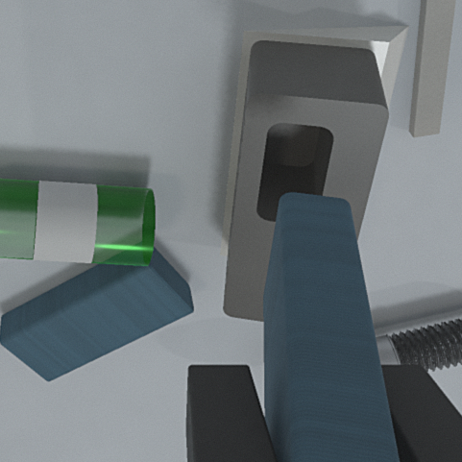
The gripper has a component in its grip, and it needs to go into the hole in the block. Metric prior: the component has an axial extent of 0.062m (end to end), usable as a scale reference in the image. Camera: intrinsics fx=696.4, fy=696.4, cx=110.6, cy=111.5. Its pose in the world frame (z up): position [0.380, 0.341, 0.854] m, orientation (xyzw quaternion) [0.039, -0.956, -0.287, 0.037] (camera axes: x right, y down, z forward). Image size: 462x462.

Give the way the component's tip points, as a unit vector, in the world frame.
[-0.23, 0.05, -0.97]
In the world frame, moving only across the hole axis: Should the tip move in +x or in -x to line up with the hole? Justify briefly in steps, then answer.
Move right ≈ -1.8 mm, along [-0.94, -0.26, 0.24]
Move away from the camera ≈ 13.3 mm, along [-0.26, 0.97, 0.04]
x: -1.8 × -0.94 + 13.3 × -0.26 = -1.8 mm
Answer: -x
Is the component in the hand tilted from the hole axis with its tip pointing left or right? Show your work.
Tip at [304, 253]
30 mm back along its center line: [315, 374]
If it were straight, that would be at [310, 382]
The difference has a component of 5.4 px right
At about 6.36 px/mm, that's 5.4 / 6.36 = 0.8 mm
Its rear end leans asin(0.8 / 30) = 2° that way, so its tip points left
Answer: Left
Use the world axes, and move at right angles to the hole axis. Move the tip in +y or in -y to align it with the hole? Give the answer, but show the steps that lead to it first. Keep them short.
Move right ≈ -1.8 mm, along [-0.94, -0.26, 0.24]
Move away from the camera ≈ 13.3 mm, along [-0.26, 0.97, 0.04]
y: -1.8 × -0.26 + 13.3 × 0.97 = 13.4 mm
Answer: +y
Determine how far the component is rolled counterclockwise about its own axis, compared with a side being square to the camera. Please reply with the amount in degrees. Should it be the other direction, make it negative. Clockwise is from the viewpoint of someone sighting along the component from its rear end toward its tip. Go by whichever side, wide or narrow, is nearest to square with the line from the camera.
-12
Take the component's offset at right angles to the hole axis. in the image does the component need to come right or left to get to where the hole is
left
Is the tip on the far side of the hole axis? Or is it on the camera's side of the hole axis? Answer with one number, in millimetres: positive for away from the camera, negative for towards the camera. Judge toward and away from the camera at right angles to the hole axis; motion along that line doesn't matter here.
-13.3
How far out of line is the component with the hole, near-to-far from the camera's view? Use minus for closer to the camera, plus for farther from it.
-13.3 mm
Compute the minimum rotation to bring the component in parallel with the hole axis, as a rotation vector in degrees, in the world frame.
[-4, 1, 1]
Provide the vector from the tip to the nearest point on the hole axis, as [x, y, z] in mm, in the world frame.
[-1.7, 13.3, 0.1]
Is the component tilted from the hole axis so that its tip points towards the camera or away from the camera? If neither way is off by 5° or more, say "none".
none
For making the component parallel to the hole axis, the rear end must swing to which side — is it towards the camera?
No
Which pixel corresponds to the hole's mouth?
[293, 176]
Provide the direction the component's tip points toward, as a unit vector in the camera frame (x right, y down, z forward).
[0.18, -0.49, 0.86]
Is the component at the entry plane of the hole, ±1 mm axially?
No
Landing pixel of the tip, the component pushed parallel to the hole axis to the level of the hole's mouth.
[299, 134]
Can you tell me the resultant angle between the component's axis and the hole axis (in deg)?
4°
